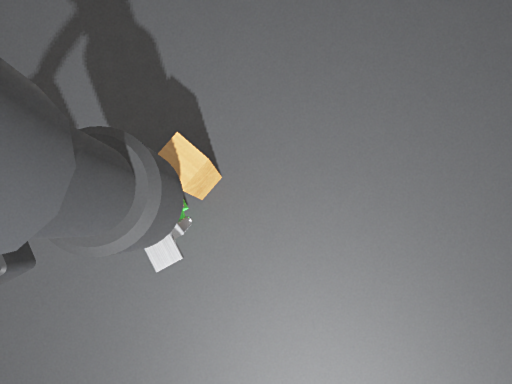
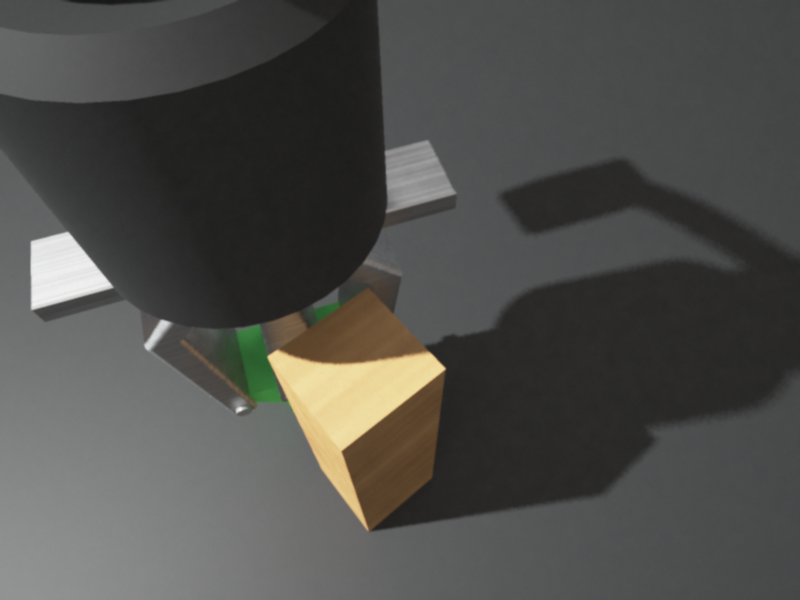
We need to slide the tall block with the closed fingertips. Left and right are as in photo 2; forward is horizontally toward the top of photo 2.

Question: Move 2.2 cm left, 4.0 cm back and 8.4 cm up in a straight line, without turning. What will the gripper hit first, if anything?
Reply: The tall block
